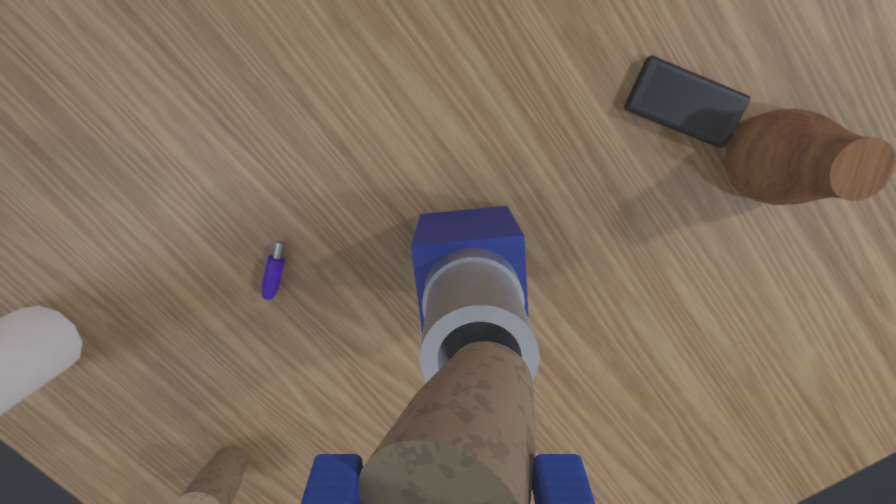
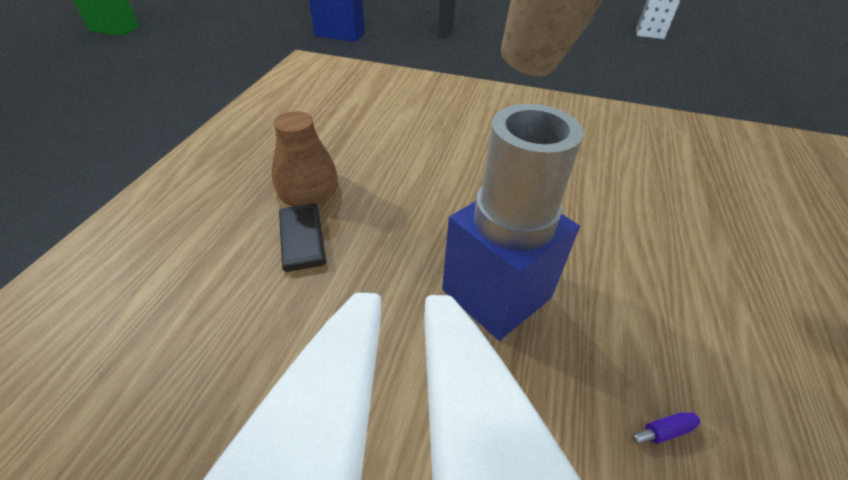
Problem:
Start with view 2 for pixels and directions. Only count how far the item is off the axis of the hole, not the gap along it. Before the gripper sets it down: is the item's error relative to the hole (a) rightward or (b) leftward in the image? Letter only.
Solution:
b
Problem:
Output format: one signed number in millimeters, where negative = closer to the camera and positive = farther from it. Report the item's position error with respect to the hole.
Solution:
-11.9
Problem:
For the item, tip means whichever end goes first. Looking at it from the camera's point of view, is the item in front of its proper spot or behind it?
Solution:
front
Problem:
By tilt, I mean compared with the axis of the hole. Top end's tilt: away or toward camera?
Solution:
toward
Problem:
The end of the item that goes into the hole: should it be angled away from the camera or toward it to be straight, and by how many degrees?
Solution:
Toward the camera, 11°
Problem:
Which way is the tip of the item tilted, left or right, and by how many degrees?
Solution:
Left, 12 degrees
